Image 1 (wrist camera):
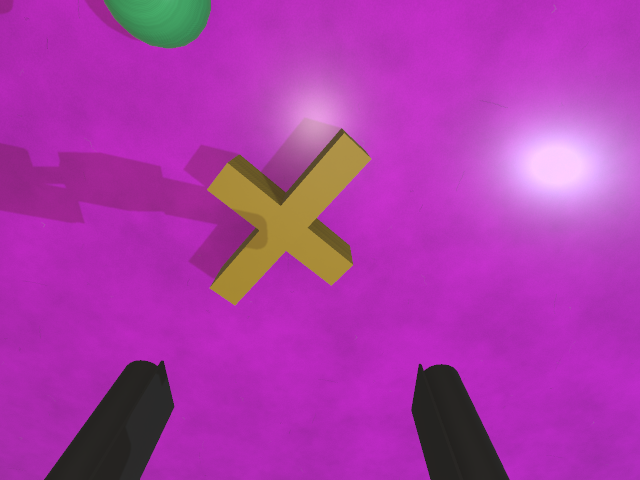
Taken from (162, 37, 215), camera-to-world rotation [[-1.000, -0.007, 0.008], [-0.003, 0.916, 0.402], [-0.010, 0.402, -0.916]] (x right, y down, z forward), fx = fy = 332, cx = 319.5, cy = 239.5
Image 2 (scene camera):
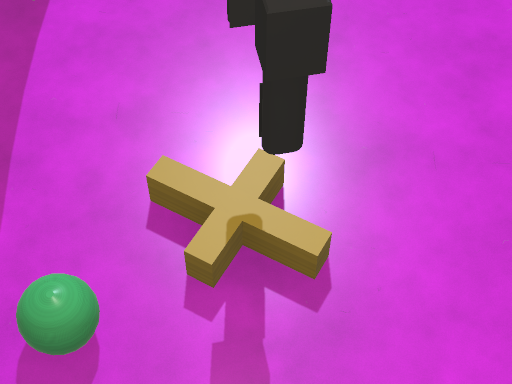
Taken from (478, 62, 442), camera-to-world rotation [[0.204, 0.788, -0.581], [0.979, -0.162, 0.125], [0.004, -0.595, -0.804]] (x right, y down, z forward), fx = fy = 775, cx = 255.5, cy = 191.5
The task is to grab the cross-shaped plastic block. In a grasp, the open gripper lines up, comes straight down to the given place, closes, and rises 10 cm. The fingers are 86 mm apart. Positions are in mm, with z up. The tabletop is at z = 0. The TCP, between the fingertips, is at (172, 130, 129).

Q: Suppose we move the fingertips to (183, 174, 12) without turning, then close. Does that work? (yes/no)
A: no
